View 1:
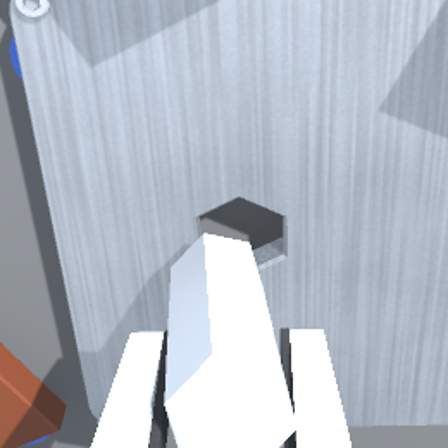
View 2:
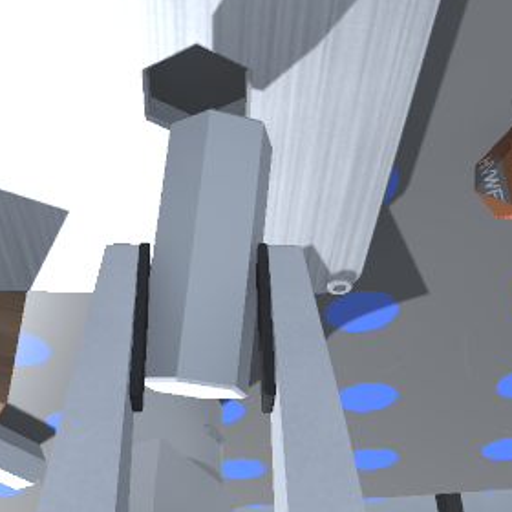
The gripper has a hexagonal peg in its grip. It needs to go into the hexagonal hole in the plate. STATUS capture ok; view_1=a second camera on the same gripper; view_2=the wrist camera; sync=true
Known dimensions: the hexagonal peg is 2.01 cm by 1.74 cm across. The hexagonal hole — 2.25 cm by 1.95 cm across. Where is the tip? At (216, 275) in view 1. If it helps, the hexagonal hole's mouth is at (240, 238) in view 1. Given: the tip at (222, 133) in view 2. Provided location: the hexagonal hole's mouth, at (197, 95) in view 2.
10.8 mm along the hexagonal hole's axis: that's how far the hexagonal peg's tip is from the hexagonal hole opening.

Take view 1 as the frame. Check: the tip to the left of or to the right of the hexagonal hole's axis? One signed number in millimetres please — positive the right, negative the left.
-5
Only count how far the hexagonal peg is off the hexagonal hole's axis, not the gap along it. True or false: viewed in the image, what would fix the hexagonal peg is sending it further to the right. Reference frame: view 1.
True
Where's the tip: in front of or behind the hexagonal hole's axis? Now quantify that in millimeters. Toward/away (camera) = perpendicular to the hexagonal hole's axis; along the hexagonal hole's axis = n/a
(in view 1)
0 mm
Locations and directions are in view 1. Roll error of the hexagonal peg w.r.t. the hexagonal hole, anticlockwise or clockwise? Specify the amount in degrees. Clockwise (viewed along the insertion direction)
13.2° anticlockwise
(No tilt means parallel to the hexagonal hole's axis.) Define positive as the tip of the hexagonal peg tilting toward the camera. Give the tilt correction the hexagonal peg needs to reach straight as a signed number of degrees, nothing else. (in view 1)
21.4
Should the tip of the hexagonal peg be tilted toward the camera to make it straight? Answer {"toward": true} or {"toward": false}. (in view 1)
{"toward": true}
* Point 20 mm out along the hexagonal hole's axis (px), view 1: (238, 308)
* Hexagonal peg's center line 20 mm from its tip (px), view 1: (221, 321)
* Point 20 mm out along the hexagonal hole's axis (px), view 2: (196, 168)
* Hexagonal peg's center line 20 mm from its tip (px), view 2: (210, 233)
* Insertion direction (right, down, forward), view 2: [0.01, -0.81, 0.59]
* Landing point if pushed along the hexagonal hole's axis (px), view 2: (222, 95)
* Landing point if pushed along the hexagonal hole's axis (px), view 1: (219, 239)
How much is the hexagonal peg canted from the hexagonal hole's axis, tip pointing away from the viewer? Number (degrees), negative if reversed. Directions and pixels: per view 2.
-21.0
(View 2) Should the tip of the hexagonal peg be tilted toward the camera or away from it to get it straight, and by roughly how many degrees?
Away from the camera, 21.0°
